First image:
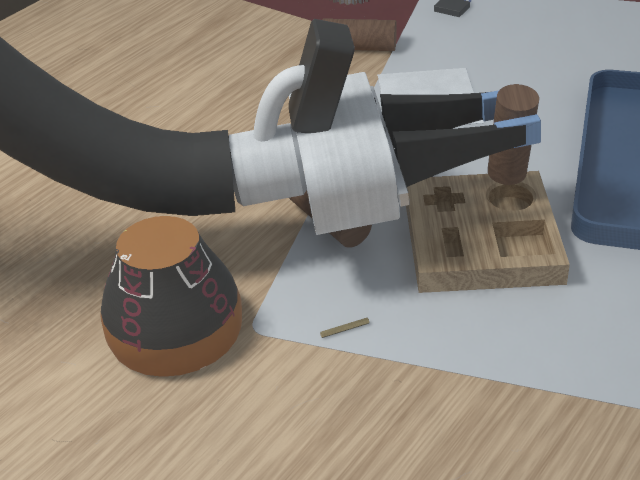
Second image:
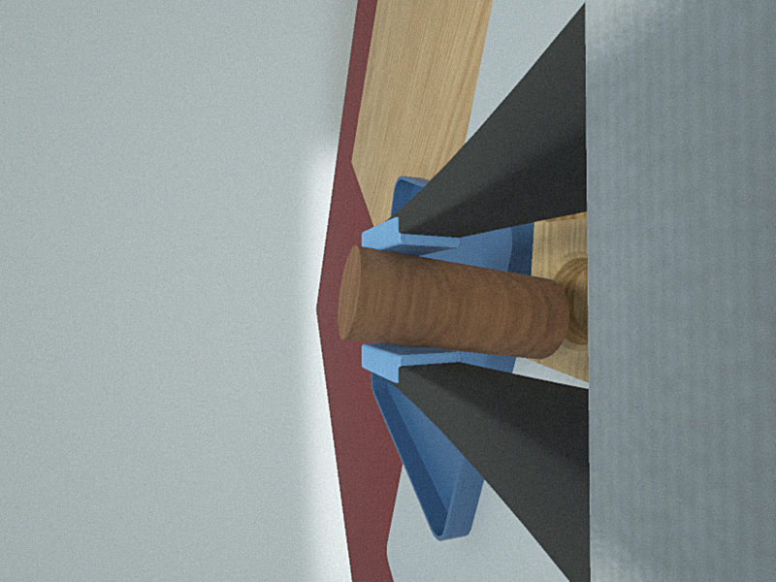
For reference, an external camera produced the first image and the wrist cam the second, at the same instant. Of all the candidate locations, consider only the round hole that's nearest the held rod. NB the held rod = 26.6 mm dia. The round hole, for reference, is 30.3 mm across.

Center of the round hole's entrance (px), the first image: x=511, y=195
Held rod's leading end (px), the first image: x=507, y=171
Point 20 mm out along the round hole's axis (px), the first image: x=513, y=171
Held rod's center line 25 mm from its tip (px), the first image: x=511, y=143
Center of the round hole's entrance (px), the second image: x=574, y=301
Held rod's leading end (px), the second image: x=539, y=318
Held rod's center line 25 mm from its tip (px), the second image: x=471, y=309
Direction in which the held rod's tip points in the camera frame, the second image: [0.95, 0.13, 0.29]
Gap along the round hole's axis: 16 mm
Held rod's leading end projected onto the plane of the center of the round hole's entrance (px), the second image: x=580, y=317
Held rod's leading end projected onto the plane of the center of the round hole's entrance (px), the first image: x=505, y=190
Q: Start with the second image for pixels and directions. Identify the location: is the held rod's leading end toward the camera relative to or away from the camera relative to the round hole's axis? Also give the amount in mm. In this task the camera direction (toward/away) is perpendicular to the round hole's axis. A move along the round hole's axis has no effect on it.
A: Toward, 2 mm
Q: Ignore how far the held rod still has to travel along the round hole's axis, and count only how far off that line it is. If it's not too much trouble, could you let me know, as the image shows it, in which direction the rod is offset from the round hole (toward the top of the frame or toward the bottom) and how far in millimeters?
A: Toward the bottom of the frame, 6 mm
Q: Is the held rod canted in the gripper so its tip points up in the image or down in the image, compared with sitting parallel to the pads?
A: Down
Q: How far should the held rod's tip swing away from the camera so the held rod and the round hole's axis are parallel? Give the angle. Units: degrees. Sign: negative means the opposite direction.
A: 0
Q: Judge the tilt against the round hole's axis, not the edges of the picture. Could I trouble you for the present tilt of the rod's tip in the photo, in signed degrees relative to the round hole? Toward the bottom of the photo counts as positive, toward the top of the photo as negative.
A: +7°
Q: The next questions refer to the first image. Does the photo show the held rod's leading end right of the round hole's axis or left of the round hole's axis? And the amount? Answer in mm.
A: Left, 4 mm
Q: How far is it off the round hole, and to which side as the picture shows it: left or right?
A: 4 mm to the left
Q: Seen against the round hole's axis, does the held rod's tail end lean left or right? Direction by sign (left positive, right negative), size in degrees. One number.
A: -3
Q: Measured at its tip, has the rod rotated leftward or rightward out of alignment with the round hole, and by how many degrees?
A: Leftward, 3°
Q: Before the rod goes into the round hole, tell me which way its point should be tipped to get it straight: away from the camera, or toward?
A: Toward
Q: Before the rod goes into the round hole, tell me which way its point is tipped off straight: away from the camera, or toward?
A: Away
